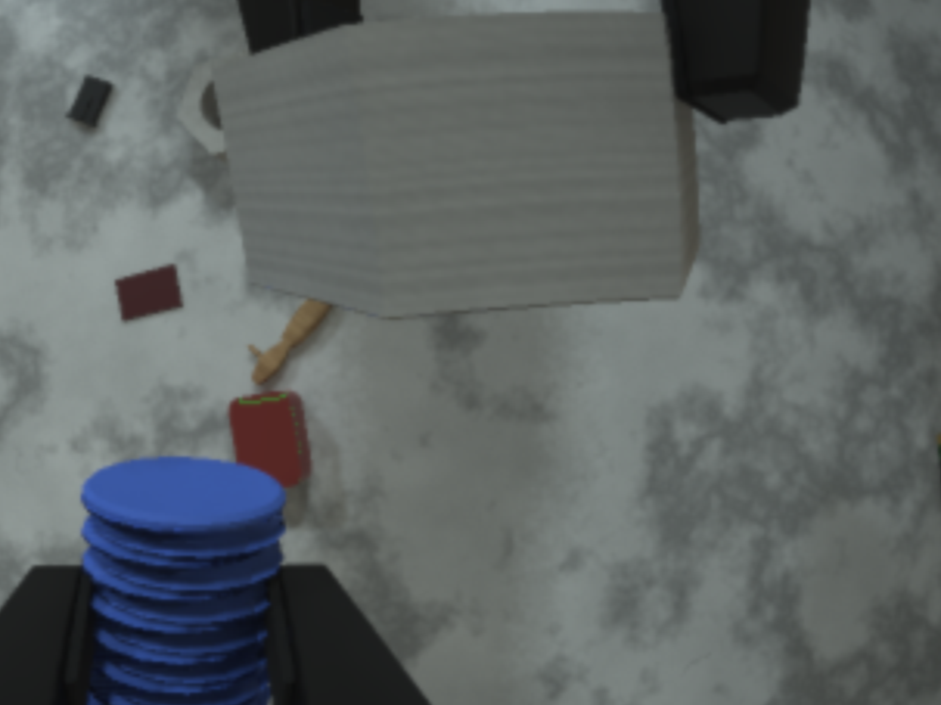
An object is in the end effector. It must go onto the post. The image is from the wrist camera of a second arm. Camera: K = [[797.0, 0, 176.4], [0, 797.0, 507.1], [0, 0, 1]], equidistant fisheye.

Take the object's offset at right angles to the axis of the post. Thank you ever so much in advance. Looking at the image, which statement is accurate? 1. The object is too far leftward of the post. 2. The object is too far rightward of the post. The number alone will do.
2

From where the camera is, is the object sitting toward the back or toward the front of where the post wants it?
front

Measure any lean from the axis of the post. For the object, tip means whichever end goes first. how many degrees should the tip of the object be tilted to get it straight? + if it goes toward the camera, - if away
+9°

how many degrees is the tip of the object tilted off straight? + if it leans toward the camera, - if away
-9°

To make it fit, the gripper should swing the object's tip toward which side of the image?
Left

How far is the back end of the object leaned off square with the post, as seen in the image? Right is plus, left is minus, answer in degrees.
-11°
